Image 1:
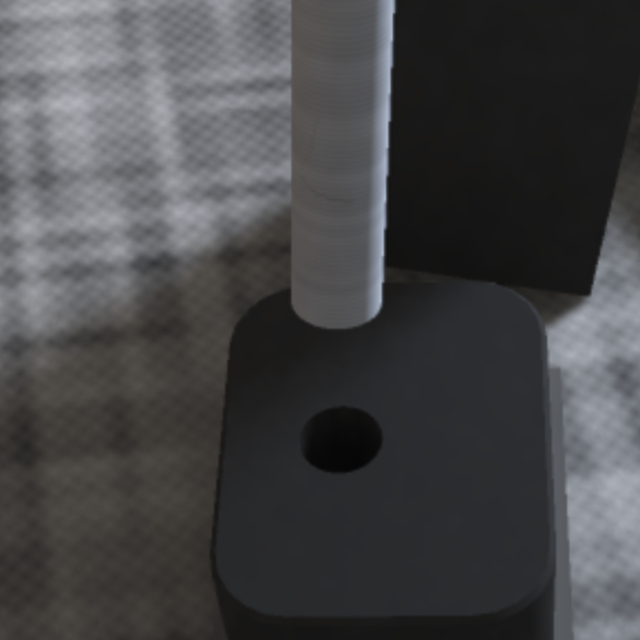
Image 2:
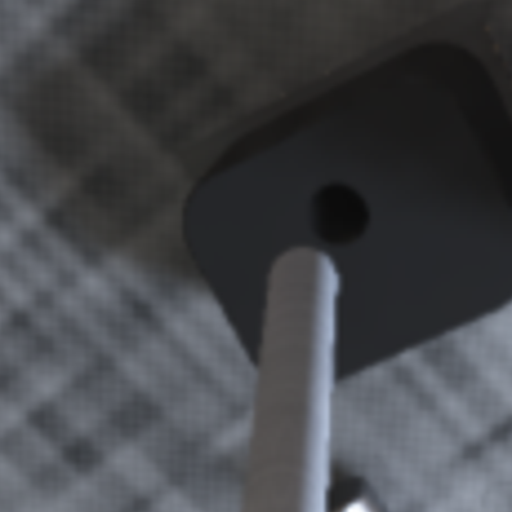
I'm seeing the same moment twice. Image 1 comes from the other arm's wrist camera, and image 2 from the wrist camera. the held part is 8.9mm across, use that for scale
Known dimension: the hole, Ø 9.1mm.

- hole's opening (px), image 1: (340, 439)
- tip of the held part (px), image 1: (336, 300)
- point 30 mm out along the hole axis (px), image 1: (317, 251)
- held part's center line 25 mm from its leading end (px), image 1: (340, 80)
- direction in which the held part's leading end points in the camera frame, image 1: [-0.01, 0.73, 0.68]
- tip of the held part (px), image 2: (302, 279)
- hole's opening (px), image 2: (337, 214)
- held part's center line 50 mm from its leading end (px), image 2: (290, 424)
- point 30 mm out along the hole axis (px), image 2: (289, 286)
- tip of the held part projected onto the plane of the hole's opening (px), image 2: (339, 224)
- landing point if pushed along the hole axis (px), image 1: (353, 442)
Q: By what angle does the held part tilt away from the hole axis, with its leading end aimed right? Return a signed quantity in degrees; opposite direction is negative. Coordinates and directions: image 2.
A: -11.5
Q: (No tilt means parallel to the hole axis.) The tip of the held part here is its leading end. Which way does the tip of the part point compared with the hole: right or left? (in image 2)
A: Left
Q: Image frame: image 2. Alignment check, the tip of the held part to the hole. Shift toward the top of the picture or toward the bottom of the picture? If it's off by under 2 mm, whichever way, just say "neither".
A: neither
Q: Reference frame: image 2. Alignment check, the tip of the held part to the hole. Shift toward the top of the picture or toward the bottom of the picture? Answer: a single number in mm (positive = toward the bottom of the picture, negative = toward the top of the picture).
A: -1
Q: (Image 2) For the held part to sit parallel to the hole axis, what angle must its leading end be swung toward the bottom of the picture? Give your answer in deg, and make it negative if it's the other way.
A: -1.1
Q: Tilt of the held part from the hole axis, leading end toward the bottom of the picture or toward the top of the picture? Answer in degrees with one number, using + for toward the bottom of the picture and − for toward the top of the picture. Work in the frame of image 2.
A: 1.1
